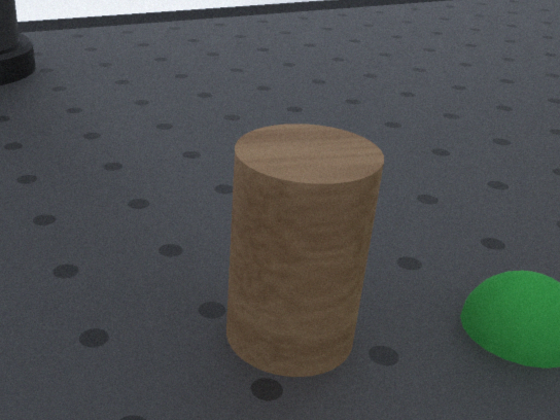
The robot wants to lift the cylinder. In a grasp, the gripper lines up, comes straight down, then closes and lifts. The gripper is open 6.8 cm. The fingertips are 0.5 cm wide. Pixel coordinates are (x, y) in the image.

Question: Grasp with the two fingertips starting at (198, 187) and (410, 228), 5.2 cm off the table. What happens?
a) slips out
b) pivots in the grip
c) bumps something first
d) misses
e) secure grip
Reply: e
